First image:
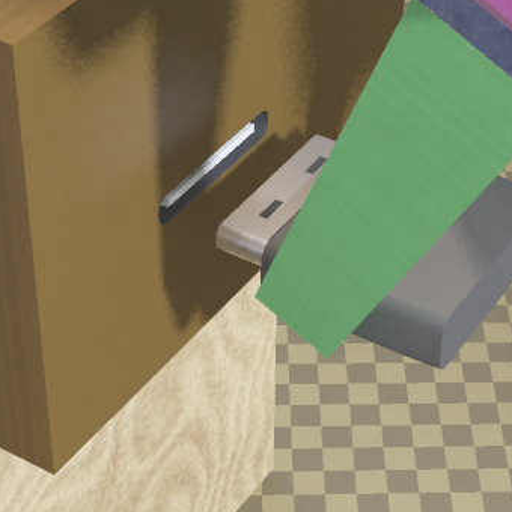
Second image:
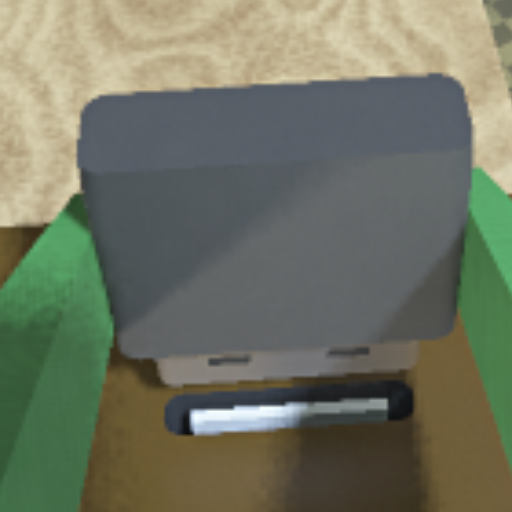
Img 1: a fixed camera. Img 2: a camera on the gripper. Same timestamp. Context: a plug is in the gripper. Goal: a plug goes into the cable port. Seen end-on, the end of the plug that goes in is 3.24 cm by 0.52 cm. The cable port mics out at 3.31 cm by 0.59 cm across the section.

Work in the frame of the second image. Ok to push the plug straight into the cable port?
Yes. It's lined up and straight, so slide it straight in.
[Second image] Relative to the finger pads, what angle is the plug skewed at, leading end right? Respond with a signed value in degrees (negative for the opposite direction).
0
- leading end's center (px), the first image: [268, 189]
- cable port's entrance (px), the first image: [215, 166]
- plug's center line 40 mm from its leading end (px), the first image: [482, 273]
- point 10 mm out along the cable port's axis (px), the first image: [265, 185]
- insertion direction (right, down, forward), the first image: [-0.86, -0.34, 0.38]
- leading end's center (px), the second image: [289, 360]
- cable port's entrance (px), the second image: [289, 407]
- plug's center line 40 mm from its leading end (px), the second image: [275, 140]
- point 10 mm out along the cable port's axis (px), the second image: [287, 365]
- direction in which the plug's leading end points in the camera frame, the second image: [0.03, 0.75, 0.66]
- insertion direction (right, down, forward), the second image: [0.03, 0.75, 0.66]
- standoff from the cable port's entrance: 10.9 mm
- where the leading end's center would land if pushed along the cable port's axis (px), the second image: [291, 405]
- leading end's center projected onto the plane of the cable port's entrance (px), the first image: [214, 167]
